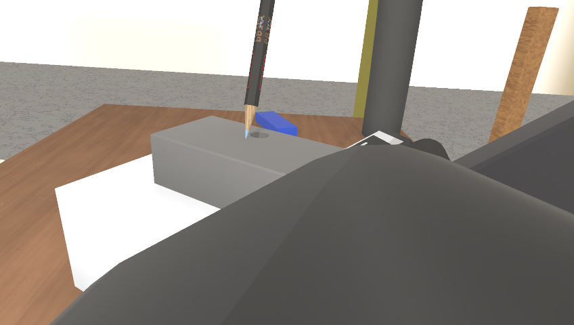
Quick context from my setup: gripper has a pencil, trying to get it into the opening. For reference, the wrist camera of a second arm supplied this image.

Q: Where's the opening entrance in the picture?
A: [259, 134]
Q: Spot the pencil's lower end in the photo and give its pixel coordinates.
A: [245, 138]
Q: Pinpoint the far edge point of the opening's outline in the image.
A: [259, 131]
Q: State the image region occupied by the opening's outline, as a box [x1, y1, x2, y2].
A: [249, 131, 269, 137]
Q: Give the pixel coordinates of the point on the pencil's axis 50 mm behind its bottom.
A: [259, 53]
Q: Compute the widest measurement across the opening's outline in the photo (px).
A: 19 px
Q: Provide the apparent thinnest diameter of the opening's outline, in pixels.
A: 6 px
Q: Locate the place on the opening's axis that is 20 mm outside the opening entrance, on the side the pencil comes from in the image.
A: [260, 102]
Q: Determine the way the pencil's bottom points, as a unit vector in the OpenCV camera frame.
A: [-0.16, 0.99, 0.04]
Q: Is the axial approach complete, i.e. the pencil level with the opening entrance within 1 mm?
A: Yes
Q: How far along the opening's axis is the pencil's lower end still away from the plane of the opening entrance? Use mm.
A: 0.3 mm
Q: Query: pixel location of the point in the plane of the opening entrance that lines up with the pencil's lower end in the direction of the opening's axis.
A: [245, 138]
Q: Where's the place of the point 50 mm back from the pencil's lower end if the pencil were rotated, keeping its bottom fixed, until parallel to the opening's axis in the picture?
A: [247, 49]
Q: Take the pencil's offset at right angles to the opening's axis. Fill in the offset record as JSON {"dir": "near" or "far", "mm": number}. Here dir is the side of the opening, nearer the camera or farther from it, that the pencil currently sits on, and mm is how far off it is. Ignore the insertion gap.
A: {"dir": "near", "mm": 8.4}
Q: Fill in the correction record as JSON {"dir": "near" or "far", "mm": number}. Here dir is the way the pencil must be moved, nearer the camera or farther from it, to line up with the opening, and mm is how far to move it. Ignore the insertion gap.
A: {"dir": "far", "mm": 8.4}
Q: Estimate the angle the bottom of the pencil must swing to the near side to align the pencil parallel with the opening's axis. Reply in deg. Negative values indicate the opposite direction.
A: -20
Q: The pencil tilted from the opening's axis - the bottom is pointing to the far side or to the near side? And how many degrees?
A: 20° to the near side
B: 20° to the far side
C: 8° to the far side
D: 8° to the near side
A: A
